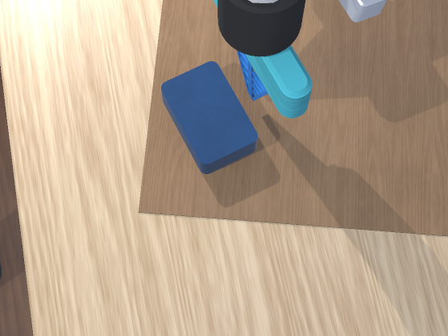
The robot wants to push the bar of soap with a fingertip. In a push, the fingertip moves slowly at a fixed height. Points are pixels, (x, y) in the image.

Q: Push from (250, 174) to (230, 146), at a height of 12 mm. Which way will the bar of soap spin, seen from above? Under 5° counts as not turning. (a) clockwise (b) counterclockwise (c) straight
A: c
